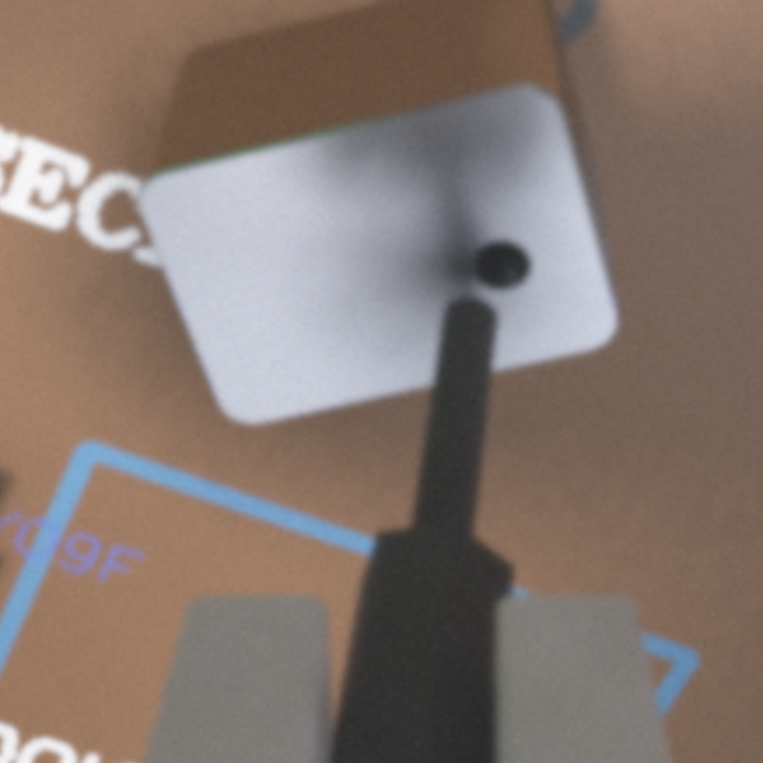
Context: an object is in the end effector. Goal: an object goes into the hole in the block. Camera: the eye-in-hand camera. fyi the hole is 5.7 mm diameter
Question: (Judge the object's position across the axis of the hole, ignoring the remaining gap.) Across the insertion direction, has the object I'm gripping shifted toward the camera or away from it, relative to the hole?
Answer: It has shifted away from the camera.
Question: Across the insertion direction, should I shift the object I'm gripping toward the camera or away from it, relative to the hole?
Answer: I should shift it toward the camera.
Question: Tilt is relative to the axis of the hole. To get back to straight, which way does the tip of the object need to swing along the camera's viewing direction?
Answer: Away from the camera
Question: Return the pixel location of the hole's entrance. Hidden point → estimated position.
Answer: (501, 265)
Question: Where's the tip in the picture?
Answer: (470, 317)
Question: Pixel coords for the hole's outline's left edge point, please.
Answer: (471, 266)
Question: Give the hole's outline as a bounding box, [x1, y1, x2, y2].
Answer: [471, 240, 531, 290]
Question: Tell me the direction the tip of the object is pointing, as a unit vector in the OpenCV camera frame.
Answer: [0.09, -0.52, 0.85]
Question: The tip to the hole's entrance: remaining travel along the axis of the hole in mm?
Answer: 4 mm
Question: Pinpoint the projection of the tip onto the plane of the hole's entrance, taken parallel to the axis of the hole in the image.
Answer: (470, 290)
